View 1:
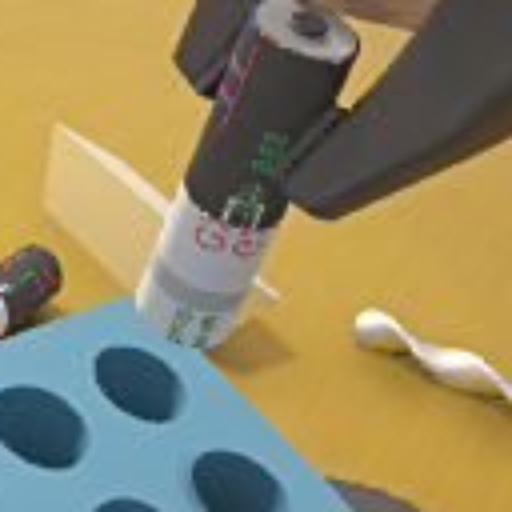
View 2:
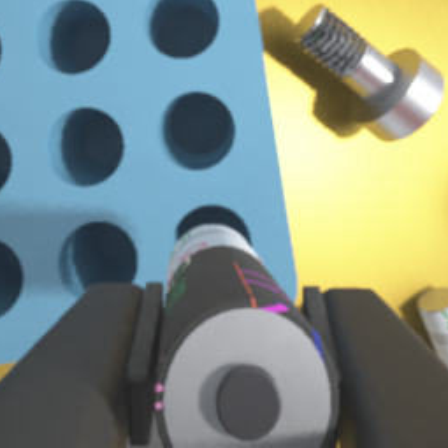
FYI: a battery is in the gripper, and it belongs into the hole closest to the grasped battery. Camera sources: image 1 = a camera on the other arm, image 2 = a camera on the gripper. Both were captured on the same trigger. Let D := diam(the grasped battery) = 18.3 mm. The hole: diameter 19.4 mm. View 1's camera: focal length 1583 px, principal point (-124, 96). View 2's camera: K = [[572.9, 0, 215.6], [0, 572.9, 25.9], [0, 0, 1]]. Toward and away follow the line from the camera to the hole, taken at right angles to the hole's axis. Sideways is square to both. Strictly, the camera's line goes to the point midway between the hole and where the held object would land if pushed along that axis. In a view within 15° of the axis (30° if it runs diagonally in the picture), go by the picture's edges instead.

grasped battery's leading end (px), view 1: (182, 313)
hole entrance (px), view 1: (140, 383)
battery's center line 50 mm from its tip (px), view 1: (274, 101)
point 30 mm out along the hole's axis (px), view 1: (206, 274)
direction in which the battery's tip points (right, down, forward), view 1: [-0.19, 0.79, 0.59]
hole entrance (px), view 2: (211, 245)
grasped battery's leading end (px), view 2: (211, 270)
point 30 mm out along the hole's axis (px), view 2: (211, 286)
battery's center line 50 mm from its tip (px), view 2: (233, 349)
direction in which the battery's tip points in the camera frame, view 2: [-0.06, 0.22, 0.97]
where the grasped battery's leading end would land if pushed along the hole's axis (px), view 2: (211, 245)
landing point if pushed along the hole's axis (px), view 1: (140, 383)
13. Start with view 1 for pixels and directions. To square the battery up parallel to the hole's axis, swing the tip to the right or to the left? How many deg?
left, 6°
